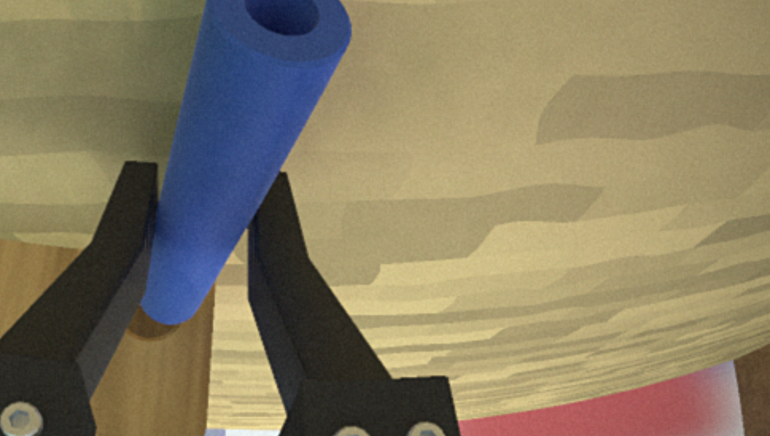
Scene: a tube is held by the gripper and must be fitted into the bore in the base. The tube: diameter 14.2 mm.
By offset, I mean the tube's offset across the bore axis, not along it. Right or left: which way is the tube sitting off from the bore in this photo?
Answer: right
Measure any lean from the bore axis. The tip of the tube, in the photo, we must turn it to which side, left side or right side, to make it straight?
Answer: right
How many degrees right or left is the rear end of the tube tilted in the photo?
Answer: 8° right.
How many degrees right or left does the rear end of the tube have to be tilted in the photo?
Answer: 8° left.
